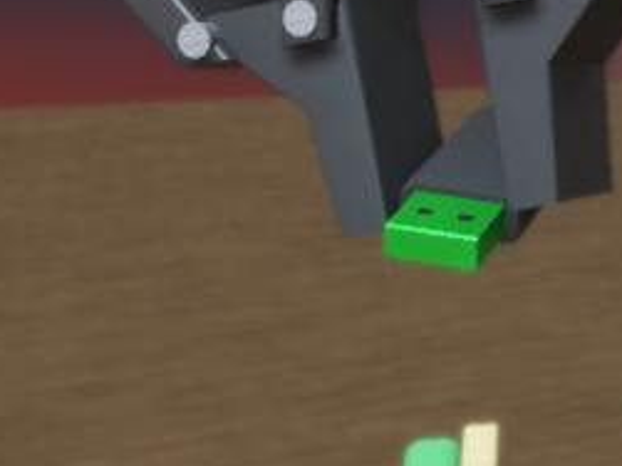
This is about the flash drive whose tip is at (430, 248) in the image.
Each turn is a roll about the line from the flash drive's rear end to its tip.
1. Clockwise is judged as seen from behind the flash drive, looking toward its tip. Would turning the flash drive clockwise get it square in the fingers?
Yes
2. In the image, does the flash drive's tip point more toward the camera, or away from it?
Toward
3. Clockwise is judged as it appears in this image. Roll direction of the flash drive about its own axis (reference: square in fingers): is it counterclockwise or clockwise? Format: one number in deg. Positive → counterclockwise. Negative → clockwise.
-19
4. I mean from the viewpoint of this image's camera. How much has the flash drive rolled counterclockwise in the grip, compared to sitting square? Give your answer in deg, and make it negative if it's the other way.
-19
